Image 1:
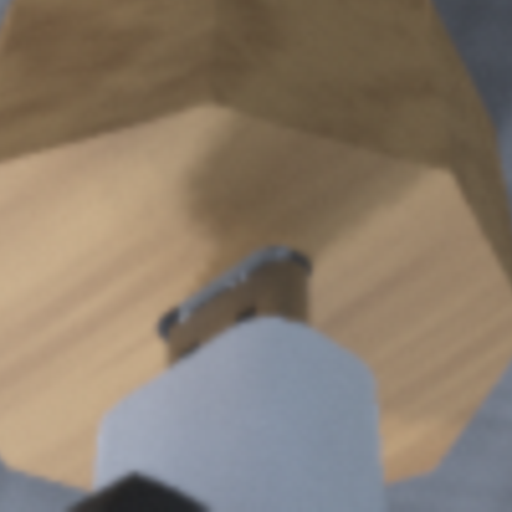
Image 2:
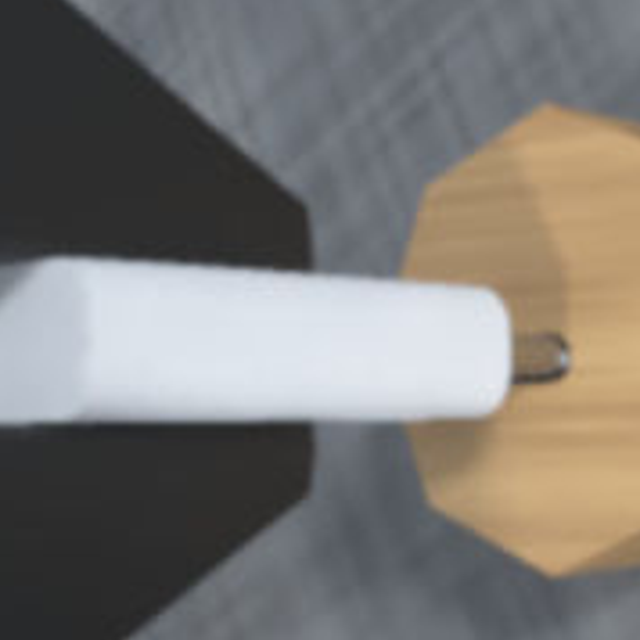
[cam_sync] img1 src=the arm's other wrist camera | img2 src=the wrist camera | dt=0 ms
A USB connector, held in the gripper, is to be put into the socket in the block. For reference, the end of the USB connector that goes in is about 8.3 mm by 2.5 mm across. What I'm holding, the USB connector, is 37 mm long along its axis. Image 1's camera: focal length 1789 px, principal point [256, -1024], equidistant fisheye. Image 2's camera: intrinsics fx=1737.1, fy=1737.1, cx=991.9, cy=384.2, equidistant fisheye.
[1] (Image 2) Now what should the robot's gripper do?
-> It's lined up and straight, so push it straight in.
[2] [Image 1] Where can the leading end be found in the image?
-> [237, 304]
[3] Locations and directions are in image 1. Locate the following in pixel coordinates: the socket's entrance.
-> [233, 300]
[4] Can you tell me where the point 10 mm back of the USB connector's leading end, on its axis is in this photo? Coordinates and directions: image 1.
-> [235, 447]
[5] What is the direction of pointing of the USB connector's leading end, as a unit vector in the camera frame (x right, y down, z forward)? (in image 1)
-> [0.00, 0.00, 1.00]
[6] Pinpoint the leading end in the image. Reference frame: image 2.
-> [515, 356]
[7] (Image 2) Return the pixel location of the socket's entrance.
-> [517, 359]
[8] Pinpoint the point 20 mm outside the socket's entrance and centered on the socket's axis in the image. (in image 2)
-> [287, 354]
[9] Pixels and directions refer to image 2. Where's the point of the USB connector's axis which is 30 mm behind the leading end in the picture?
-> [141, 345]
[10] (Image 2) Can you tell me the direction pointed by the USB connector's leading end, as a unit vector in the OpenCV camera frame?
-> [0.43, 0.01, 0.90]
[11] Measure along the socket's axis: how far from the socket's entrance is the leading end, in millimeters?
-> 0 mm
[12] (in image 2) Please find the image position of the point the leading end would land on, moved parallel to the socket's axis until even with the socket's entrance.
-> [516, 356]
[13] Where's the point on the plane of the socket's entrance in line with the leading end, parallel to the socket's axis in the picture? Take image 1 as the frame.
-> [237, 302]
